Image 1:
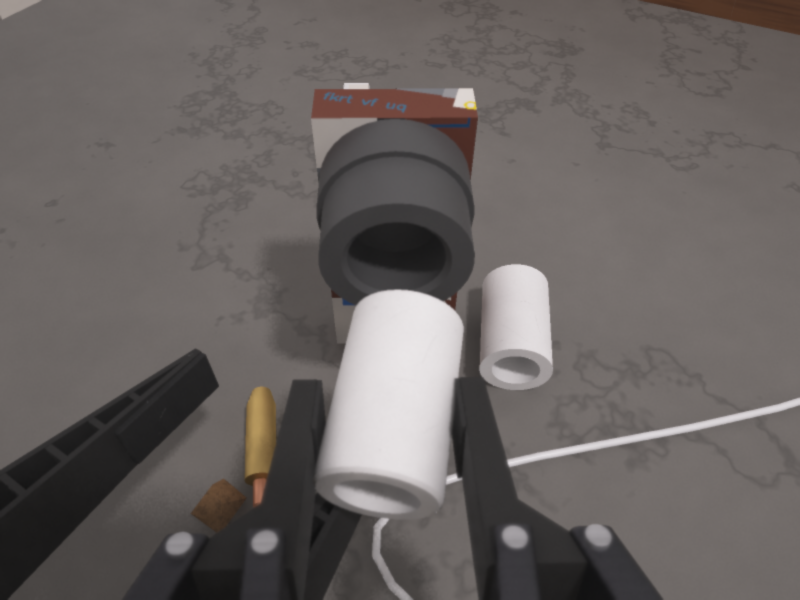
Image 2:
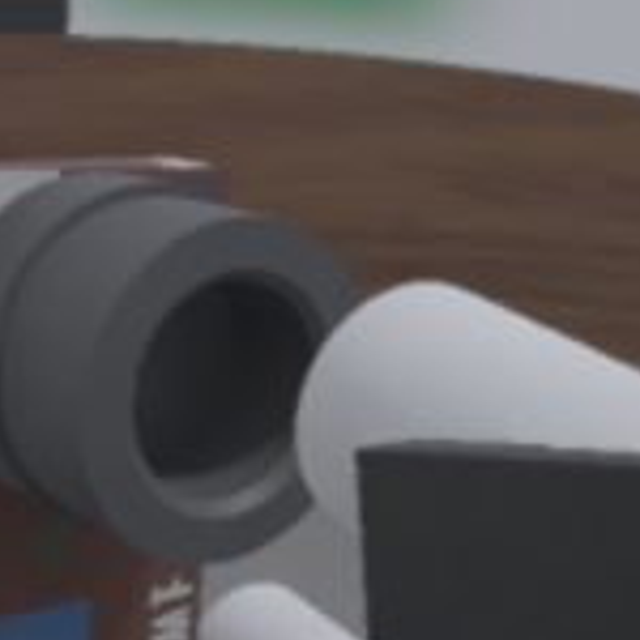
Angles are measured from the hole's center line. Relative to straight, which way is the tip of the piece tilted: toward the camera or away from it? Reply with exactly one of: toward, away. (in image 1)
toward
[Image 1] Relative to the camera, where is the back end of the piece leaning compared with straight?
Away from the camera
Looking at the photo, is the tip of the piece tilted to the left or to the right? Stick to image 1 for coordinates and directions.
To the right.
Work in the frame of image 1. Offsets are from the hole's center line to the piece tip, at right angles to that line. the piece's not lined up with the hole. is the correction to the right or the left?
to the left
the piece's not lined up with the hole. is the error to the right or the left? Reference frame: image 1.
to the right
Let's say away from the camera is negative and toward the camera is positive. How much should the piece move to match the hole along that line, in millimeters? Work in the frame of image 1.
-5.5 mm
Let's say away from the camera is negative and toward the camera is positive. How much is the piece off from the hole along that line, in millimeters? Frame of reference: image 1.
+5.5 mm
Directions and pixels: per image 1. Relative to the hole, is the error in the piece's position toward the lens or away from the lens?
Toward the lens
